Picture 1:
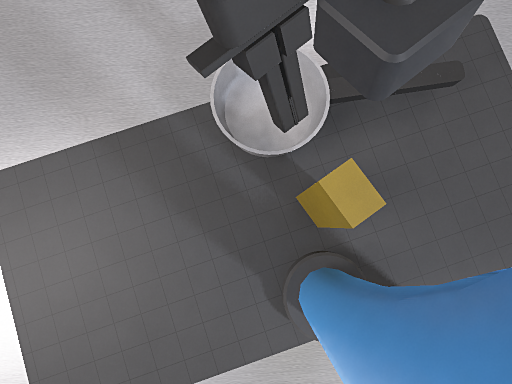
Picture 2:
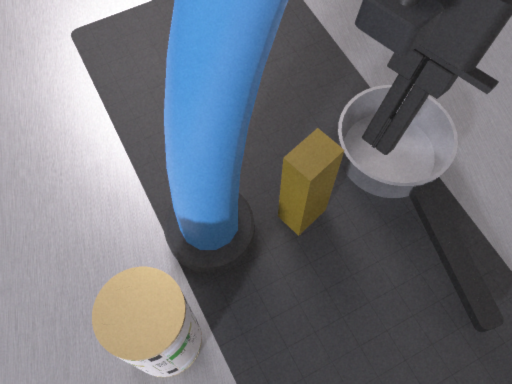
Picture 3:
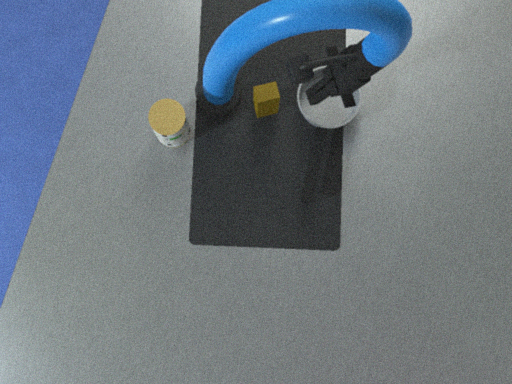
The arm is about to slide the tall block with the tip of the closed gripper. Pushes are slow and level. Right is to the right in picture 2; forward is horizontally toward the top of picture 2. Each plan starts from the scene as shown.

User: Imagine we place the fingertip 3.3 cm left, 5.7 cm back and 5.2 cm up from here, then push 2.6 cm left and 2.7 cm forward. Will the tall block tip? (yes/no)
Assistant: yes

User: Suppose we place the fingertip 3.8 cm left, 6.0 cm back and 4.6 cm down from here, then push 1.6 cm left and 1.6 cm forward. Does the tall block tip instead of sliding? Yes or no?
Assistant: No

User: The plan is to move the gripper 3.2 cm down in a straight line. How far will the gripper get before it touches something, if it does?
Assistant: All the way

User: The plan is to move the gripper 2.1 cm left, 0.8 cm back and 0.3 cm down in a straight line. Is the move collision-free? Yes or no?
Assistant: Yes

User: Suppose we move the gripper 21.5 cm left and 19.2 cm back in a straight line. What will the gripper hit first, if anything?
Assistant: The tall block
